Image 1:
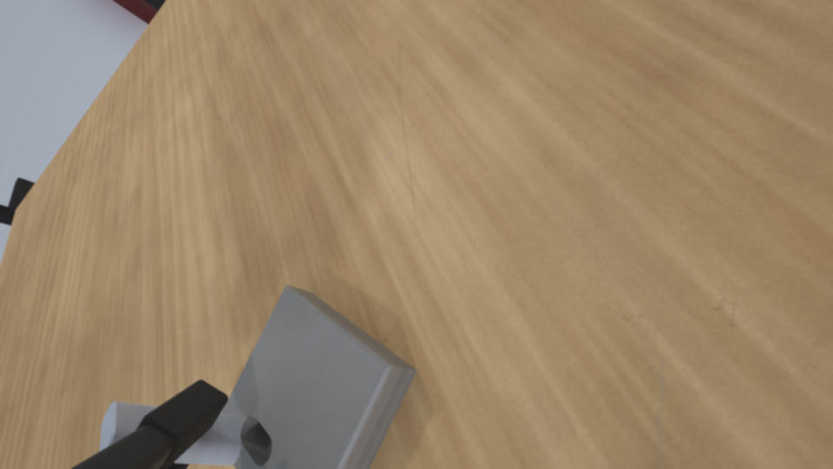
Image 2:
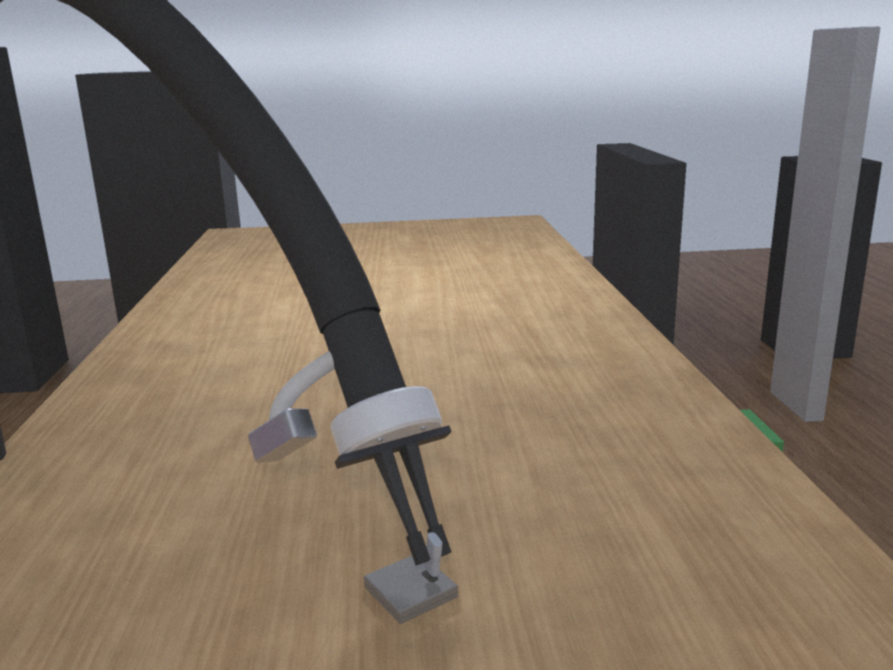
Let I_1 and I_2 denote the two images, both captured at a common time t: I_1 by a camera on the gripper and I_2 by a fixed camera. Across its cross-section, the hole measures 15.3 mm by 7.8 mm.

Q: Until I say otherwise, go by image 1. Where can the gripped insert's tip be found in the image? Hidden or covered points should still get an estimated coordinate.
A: (232, 439)
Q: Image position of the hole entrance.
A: (255, 440)
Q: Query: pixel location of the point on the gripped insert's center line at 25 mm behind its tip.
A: (123, 430)
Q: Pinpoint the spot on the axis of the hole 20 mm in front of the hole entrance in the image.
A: (180, 441)
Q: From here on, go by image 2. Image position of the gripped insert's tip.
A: (431, 569)
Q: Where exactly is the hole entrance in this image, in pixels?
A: (429, 576)
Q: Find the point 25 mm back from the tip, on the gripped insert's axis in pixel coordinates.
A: (434, 542)
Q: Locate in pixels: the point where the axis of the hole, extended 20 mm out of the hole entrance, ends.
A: (429, 551)
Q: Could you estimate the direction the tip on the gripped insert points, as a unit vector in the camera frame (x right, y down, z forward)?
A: [-0.08, 0.88, 0.46]
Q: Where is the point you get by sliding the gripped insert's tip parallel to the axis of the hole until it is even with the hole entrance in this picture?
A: (431, 576)
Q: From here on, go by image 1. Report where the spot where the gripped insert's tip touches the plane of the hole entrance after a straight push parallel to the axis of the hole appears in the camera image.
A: (252, 439)
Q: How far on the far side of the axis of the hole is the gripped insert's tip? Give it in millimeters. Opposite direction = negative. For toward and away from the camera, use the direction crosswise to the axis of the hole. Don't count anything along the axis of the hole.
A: 2
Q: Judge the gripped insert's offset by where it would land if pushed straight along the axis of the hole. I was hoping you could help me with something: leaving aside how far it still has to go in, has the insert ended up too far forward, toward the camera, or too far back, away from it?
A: back
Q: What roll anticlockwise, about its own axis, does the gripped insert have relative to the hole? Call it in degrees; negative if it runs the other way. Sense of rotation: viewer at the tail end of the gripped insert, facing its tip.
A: -6
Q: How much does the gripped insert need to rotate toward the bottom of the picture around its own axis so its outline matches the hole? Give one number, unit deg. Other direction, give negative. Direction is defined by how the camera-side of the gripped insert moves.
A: -6
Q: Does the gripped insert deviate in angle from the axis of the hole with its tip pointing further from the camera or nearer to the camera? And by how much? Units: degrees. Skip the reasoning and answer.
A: Nearer, 9 degrees
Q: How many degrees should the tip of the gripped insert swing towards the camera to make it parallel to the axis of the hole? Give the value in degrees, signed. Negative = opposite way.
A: -9
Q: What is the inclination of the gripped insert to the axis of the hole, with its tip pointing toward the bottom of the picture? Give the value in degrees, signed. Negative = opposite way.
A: 5
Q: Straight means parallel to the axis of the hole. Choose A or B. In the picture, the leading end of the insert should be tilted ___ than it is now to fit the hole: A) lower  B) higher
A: B
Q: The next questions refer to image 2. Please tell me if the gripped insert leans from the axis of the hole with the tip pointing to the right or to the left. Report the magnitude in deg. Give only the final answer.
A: Left, 6 degrees
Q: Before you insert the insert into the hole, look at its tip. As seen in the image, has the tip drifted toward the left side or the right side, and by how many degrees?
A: The left side, 6 degrees
